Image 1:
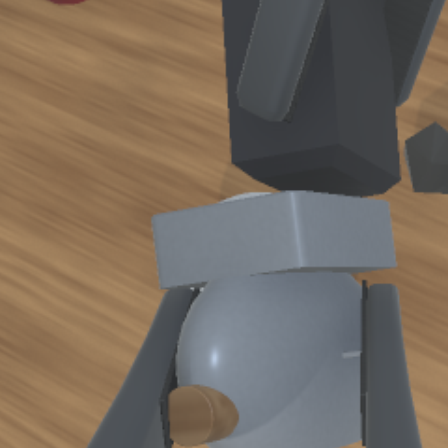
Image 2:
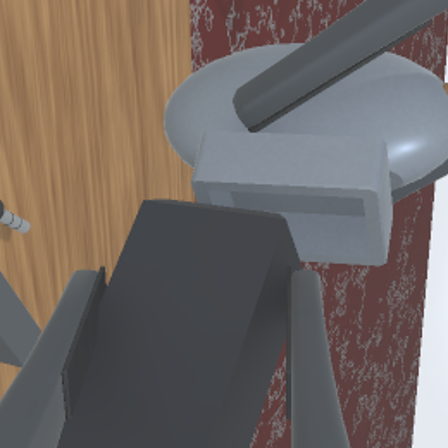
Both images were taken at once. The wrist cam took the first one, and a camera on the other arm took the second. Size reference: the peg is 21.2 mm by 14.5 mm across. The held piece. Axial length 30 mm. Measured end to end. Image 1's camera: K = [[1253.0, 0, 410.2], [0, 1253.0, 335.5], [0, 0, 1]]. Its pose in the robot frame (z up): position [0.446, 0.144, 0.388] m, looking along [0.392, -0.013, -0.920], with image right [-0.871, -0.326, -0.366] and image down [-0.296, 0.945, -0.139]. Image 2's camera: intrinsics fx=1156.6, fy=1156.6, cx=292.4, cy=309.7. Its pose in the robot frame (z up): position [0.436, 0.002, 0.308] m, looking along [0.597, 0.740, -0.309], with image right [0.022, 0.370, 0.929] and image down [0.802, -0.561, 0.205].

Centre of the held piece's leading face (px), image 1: (275, 207)
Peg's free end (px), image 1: (321, 187)
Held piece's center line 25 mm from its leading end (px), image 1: (300, 407)
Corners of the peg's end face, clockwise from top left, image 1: (254, 179), (331, 166), (383, 193), (312, 205)
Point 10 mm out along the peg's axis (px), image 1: (326, 263)
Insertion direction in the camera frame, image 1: [-0.08, -0.99, 0.12]
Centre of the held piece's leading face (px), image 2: (291, 225)
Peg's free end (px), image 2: (230, 227)
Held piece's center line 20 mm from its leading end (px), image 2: (311, 117)
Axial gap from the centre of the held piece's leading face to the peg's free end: 3.7 mm
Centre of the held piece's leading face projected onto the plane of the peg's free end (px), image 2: (284, 246)
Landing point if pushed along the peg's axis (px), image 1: (273, 178)

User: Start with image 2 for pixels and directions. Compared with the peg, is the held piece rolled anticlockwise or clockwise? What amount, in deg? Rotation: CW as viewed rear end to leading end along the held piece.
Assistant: Anticlockwise, 3.9°

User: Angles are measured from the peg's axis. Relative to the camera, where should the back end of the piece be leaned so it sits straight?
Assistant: Toward the camera

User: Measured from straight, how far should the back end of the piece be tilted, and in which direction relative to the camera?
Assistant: 2.9°, toward the camera

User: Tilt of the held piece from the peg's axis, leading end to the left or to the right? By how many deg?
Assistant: Right, 7.0°

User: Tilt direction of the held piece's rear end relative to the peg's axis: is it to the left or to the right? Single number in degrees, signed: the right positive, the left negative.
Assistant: -7.0

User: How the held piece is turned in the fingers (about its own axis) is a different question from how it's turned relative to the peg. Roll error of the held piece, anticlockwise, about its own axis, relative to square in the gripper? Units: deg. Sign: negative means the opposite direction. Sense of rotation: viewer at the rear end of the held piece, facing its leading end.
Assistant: +24.3

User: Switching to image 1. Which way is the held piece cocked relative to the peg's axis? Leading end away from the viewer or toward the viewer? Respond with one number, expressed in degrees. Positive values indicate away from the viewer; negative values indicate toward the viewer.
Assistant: -6.9

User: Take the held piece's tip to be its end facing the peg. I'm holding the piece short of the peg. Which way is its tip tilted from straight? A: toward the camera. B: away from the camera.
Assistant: A

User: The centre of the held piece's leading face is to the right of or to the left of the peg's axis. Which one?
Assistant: Left

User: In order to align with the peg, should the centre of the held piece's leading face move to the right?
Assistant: Yes
